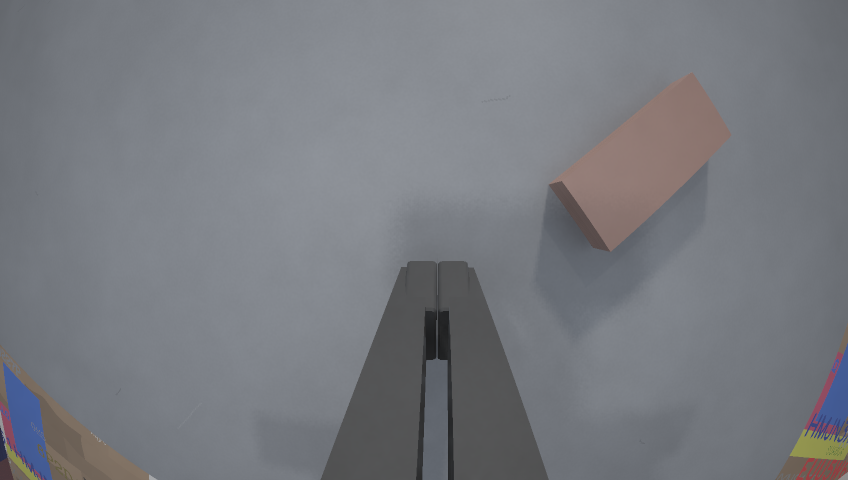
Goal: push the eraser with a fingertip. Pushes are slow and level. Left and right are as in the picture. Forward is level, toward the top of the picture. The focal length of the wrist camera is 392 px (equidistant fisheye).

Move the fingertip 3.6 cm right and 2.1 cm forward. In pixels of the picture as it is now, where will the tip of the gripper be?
(582, 200)

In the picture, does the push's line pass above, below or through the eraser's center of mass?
Through it

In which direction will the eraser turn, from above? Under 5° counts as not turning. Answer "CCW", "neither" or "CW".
neither

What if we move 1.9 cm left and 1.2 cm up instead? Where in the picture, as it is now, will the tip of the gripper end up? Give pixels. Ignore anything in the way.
(348, 295)
